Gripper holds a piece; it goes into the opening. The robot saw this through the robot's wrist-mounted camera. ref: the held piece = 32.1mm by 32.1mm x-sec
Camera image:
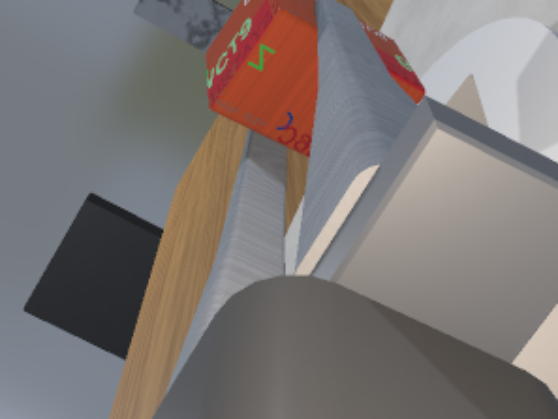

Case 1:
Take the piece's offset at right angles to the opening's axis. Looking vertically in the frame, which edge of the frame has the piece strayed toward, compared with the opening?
The bottom edge
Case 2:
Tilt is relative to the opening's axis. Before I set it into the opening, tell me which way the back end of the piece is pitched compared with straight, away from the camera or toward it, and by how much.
Toward the camera by 12.5°
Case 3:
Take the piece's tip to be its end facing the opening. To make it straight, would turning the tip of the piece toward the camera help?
Yes
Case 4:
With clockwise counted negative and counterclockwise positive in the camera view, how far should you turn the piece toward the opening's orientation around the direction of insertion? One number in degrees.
-7.8°
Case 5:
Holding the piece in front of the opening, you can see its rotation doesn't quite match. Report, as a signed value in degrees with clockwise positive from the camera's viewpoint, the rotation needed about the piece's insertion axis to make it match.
+7.8 degrees
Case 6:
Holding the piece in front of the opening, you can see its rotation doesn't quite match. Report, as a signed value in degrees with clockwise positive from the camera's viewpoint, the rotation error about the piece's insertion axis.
-7.8 degrees
